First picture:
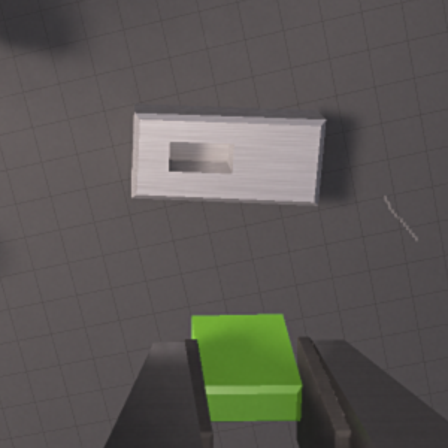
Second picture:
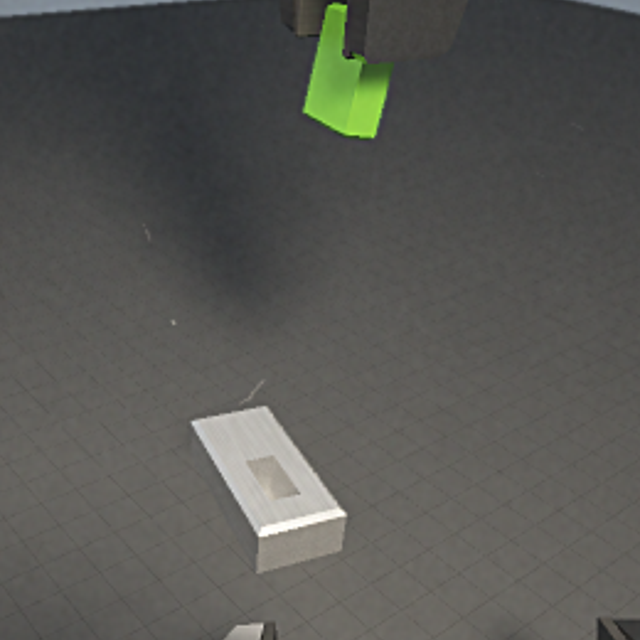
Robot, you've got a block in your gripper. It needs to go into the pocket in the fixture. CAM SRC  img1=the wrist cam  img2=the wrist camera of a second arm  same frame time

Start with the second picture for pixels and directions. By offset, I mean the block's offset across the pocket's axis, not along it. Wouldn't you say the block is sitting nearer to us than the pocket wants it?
No
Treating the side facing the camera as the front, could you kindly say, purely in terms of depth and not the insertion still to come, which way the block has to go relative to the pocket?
Toward the front
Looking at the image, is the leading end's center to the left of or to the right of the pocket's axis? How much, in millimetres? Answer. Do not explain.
7.3 mm right
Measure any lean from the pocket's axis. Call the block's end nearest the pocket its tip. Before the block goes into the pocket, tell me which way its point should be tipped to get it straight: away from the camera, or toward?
Away
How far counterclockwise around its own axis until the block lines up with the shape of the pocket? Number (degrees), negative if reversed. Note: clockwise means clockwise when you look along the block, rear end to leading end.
-4
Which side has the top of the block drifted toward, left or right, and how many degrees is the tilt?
Right, 9°
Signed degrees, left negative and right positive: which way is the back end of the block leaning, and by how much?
+9°
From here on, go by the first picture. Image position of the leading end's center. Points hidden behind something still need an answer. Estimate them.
[236, 328]
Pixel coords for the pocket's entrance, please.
[201, 157]
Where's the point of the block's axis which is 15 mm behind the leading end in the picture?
[247, 384]
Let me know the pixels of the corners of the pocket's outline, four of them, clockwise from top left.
[169, 141], [234, 143], [232, 174], [168, 171]
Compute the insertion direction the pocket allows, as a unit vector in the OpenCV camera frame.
[0.08, -0.24, 0.97]
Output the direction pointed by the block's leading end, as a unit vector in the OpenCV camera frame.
[0.07, -0.41, 0.91]
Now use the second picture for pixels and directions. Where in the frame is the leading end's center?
[337, 128]
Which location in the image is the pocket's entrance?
[272, 477]
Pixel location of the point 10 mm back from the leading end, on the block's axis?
[350, 73]
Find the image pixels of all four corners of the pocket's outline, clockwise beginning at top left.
[245, 461], [273, 455], [300, 494], [270, 501]
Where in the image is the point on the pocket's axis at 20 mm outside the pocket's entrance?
[277, 411]
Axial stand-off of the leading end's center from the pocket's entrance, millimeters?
84.2 mm
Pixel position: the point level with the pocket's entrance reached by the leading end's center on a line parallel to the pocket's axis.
[301, 469]
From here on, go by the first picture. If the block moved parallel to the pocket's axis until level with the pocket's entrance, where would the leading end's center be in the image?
[200, 188]
